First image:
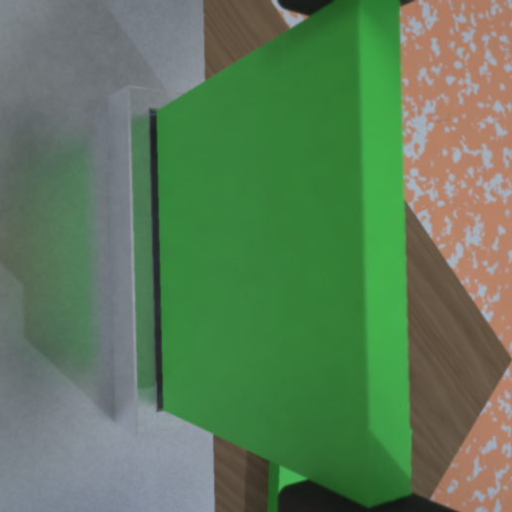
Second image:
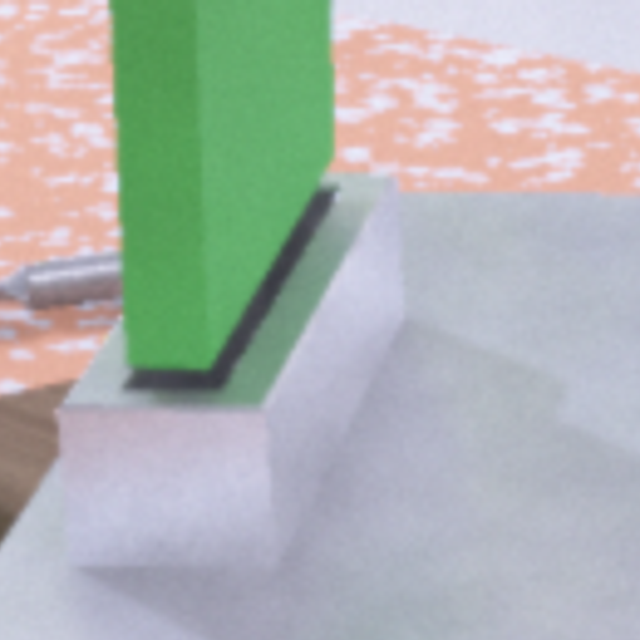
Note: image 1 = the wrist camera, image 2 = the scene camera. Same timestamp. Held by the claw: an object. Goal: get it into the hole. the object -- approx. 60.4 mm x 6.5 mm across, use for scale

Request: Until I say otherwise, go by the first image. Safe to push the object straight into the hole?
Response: Yes. It's lined up and straight, so guide it straight in.
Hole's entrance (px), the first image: [171, 260]
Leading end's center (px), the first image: [175, 260]
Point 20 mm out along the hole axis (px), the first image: [214, 259]
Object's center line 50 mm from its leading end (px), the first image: [306, 252]
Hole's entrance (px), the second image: [238, 281]
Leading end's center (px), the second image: [237, 256]
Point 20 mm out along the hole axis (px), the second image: [223, 37]
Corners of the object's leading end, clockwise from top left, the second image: [261, 154], [335, 157], [209, 371], [125, 367]
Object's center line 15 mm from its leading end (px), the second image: [230, 74]
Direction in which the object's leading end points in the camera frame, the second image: [-0.02, 0.87, 0.49]
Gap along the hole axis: 2.1 mm
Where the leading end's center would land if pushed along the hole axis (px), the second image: [238, 281]
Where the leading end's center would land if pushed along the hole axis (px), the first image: [171, 260]
